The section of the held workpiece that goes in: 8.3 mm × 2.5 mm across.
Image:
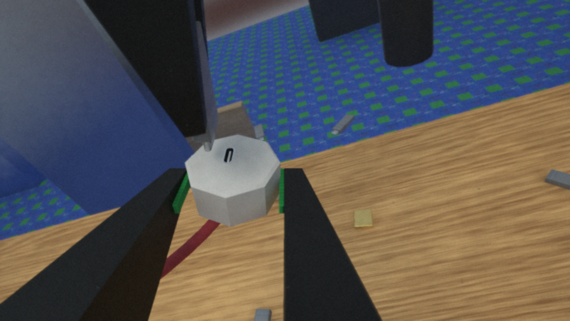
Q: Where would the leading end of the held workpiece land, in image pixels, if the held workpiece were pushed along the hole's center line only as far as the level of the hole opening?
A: (212, 155)

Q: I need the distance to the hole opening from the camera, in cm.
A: 11.5 cm

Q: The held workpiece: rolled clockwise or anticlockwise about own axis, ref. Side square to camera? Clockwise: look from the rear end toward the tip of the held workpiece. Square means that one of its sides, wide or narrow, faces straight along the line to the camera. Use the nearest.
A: Clockwise

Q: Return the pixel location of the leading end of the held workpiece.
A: (210, 143)

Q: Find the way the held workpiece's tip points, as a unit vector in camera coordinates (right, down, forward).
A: [-0.02, 0.67, 0.75]

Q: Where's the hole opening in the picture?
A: (228, 155)

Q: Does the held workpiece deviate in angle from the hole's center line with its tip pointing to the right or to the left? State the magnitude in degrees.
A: 1.3 deg right

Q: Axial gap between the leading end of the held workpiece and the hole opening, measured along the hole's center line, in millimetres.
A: 5.3 mm

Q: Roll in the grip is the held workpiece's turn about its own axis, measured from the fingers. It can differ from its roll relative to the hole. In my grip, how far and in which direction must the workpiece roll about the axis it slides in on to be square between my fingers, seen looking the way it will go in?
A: 13.2° counterclockwise

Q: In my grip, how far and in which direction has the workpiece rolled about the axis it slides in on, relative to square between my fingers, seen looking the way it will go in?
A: 13.2° clockwise

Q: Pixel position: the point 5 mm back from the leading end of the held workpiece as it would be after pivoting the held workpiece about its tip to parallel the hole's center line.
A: (207, 132)

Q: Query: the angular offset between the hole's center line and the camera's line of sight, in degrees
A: 51.7

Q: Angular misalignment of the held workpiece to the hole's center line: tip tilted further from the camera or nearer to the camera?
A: Further
